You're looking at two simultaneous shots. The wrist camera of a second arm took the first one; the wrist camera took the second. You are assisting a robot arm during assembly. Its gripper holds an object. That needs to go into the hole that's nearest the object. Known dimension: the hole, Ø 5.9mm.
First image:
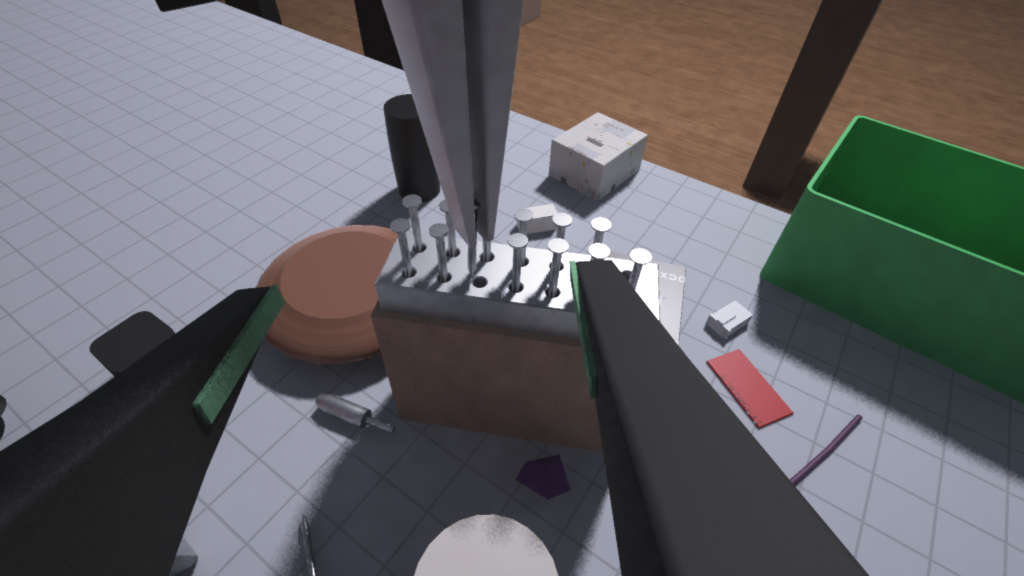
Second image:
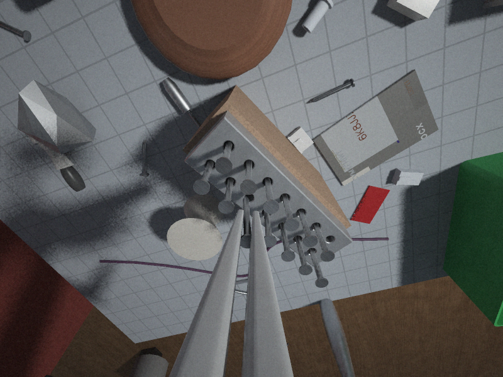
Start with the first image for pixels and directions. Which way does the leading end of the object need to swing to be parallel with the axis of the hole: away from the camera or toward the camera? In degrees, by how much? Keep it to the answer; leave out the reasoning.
Away, 1°

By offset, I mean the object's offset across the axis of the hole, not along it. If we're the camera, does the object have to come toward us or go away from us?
toward us

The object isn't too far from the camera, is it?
Yes, it is.

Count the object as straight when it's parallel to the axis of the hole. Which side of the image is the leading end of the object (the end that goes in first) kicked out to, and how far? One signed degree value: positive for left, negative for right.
2°

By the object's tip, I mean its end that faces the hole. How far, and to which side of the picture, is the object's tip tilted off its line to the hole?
2° to the left
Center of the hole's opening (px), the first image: (479,281)
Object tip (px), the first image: (471,277)
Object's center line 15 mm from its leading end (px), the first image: (472,251)
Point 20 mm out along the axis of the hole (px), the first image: (478,247)
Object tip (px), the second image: (245,195)
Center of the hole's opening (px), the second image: (249,198)
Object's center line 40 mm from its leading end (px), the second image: (247,242)
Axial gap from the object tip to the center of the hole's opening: 0.0016 m
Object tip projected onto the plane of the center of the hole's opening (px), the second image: (245,194)
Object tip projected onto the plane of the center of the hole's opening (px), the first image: (472,280)

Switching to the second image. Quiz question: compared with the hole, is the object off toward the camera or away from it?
Toward it

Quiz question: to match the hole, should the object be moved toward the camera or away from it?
Away from it

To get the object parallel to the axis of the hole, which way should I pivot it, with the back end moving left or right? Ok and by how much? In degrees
Left, 3°

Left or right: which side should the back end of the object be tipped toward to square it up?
Left
